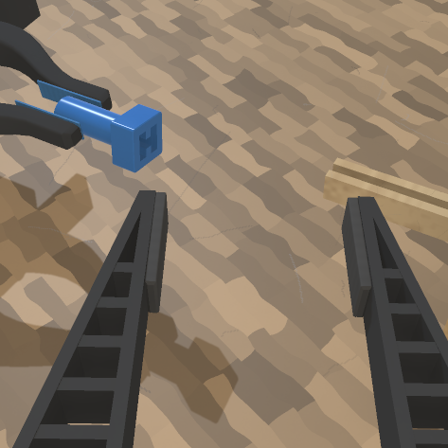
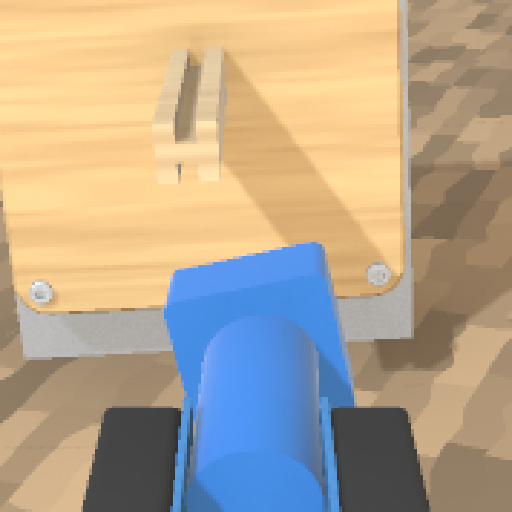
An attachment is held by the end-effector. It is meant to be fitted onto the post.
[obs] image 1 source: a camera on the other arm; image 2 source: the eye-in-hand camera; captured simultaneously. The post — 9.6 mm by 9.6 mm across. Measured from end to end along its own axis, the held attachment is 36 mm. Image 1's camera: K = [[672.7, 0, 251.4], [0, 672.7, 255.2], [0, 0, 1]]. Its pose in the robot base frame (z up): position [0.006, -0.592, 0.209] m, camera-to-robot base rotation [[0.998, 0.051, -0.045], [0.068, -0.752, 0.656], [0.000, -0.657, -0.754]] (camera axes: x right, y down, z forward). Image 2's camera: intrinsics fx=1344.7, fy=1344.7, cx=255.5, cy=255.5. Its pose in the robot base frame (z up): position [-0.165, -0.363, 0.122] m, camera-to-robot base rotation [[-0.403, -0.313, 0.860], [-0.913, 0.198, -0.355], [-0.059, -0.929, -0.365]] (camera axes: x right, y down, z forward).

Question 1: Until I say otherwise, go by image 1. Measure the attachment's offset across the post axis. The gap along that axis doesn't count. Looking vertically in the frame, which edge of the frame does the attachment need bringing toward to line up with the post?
The top edge
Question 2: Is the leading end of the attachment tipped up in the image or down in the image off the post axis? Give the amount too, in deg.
down, 1 deg
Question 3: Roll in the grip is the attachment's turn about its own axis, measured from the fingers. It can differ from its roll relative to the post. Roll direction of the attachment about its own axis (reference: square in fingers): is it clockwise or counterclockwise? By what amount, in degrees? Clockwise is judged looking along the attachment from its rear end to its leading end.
counterclockwise, 13 deg
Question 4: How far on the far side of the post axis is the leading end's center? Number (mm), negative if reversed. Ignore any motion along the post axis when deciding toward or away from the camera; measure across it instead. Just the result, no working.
-7
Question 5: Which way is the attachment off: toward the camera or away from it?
Toward the camera, 7 mm.
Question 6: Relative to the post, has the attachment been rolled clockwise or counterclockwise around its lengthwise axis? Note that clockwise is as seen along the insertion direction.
counterclockwise
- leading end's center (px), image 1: x=148, y=142
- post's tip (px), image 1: x=330, y=177
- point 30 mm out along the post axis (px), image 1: x=247, y=149
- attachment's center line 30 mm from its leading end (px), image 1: x=79, y=116
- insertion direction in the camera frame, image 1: [0.89, 0.35, -0.31]
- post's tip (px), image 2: x=186, y=152
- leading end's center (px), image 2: x=262, y=325
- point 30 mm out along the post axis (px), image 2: x=175, y=220
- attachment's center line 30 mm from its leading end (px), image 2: x=255, y=467
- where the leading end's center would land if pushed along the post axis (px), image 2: x=260, y=155
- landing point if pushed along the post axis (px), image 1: x=315, y=201
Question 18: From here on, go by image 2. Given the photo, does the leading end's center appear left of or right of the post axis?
right
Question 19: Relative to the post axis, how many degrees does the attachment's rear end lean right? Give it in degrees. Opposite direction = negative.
-1
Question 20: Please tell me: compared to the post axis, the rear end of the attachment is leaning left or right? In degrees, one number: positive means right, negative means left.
-1
